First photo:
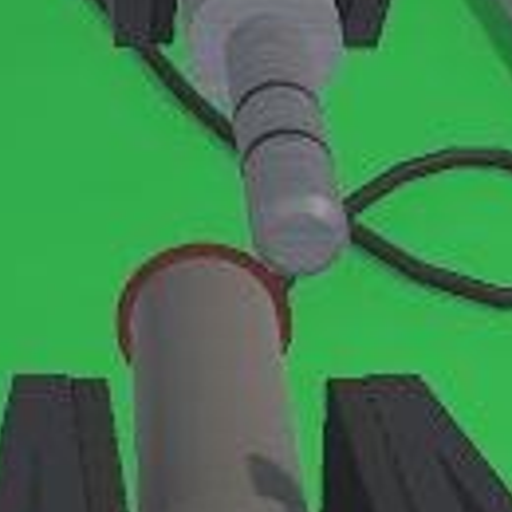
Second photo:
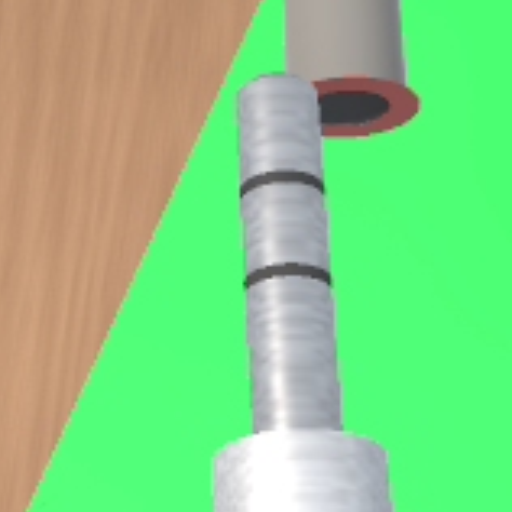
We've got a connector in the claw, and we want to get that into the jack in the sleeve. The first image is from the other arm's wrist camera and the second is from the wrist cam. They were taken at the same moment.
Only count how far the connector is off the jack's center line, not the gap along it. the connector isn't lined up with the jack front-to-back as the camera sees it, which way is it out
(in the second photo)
forward, toward the camera
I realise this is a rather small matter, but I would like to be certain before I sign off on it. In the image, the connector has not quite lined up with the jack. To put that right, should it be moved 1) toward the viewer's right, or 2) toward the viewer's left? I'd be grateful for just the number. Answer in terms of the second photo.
1
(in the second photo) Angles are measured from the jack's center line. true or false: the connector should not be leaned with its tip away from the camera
true
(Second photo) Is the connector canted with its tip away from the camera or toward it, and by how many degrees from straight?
Tip away from the camera, 5°
